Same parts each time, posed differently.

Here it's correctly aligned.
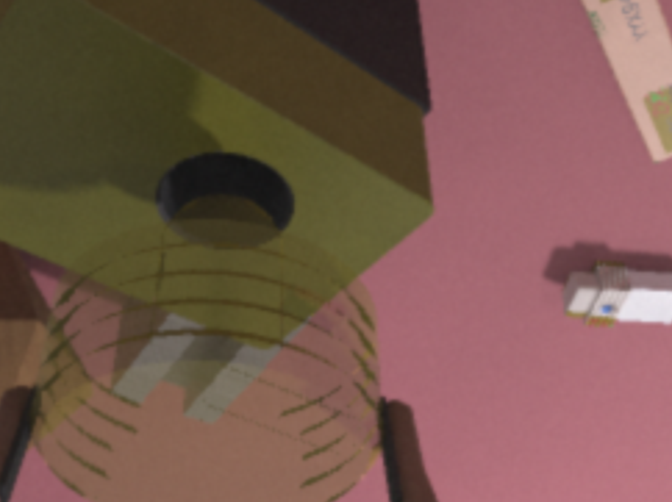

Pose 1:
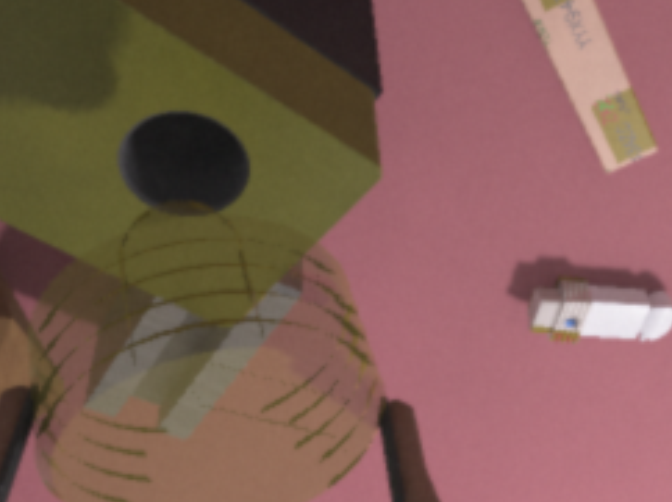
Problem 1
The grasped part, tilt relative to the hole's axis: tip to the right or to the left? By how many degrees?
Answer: 13 degrees left
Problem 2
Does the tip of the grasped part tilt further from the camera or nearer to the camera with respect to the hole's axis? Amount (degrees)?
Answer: 2 degrees nearer
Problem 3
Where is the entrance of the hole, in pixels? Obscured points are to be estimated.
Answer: (184, 166)

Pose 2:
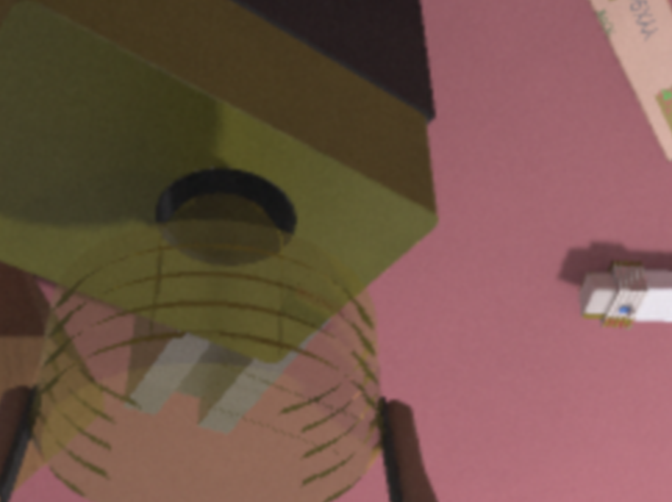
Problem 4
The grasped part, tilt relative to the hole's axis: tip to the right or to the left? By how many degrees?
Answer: 0 degrees
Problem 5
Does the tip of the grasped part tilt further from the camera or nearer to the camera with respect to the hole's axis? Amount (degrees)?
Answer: 1 degree nearer
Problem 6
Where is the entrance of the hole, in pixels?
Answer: (226, 219)

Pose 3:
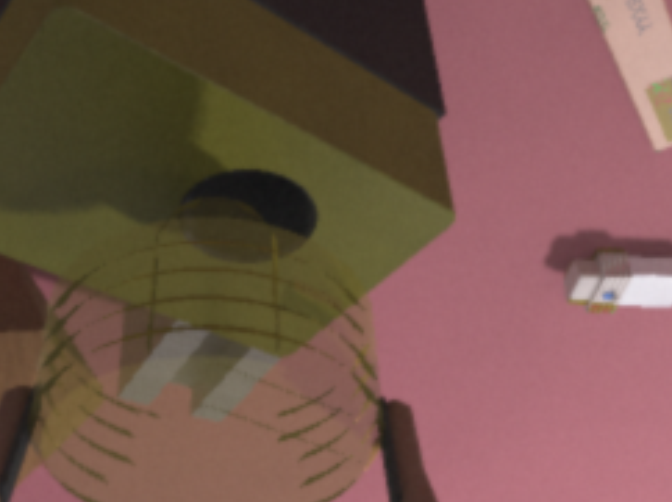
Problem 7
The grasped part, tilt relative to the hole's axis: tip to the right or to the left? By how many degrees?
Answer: 1 degree right
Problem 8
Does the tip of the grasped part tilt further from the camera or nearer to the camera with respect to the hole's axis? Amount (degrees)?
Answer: 3 degrees further
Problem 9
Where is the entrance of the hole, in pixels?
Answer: (248, 218)
